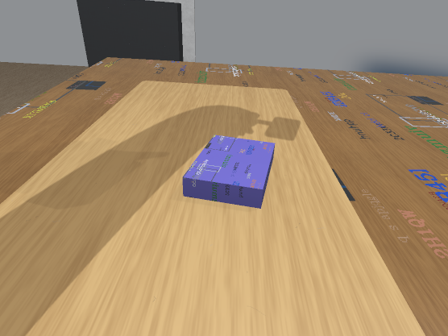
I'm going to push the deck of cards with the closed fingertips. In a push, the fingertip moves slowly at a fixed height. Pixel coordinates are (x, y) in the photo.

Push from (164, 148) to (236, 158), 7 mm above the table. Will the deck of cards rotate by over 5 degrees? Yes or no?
Yes
